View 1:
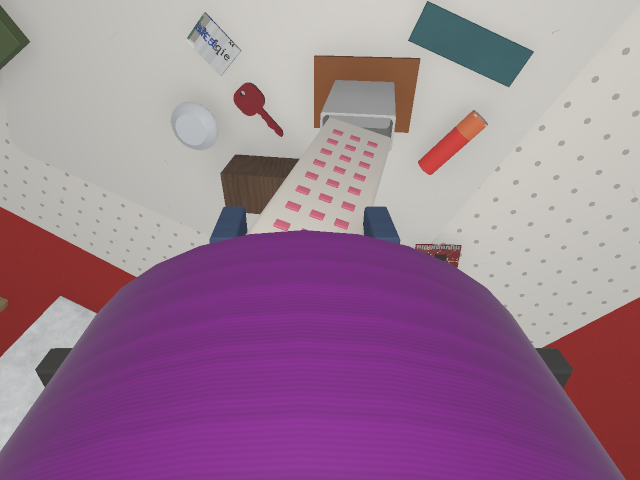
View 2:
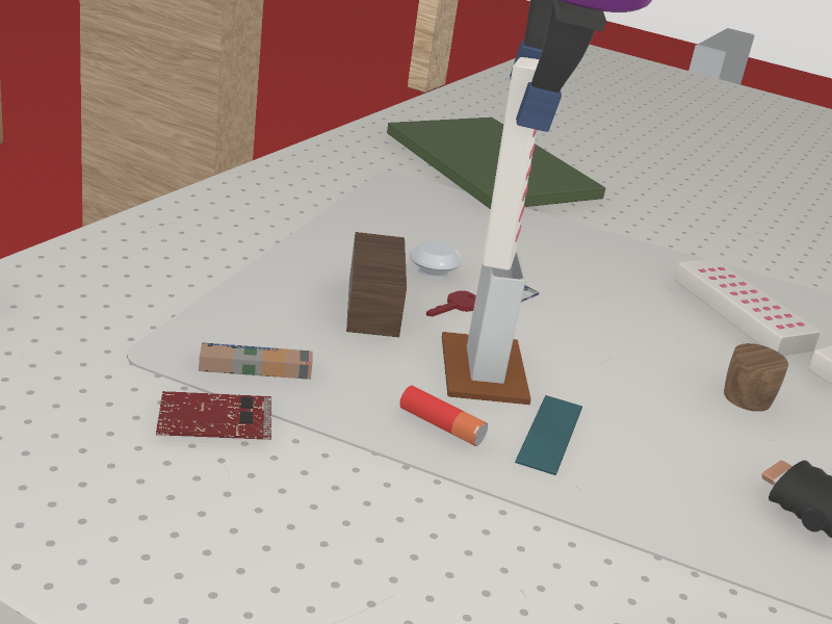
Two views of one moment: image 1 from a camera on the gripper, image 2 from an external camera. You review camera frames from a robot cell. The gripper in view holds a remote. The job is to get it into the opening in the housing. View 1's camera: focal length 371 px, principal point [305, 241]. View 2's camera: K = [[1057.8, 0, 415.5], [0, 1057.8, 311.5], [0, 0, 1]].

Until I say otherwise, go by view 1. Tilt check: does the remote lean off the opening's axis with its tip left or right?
right
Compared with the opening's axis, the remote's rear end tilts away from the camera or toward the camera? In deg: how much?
1 degree away
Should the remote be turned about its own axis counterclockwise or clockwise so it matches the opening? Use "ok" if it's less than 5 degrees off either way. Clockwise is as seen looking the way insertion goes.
counterclockwise
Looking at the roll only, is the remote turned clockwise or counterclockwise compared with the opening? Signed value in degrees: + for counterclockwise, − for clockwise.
-13
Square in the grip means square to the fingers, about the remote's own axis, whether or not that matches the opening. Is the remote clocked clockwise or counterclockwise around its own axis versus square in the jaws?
clockwise
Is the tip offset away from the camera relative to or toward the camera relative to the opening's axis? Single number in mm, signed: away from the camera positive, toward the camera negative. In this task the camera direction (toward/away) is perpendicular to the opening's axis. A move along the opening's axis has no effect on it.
3.8
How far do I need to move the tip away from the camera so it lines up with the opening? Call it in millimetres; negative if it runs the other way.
-3.8
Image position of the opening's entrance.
[356, 132]
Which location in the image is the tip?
[356, 140]
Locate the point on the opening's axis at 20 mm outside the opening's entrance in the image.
[353, 146]
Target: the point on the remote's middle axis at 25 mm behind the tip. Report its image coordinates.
[347, 159]
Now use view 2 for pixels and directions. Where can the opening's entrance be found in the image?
[504, 263]
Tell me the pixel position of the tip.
[499, 259]
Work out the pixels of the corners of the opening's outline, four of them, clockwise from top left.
[487, 247], [516, 250], [523, 279], [493, 276]
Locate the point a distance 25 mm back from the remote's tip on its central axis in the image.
[505, 217]
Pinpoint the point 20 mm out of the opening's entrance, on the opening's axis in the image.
[511, 231]
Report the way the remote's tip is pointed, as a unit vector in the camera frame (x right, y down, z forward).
[-0.12, 0.92, 0.37]
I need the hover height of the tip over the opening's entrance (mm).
2.3
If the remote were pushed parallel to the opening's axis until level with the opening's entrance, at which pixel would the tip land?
[498, 262]
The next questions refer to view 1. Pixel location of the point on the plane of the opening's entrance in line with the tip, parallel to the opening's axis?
[356, 138]
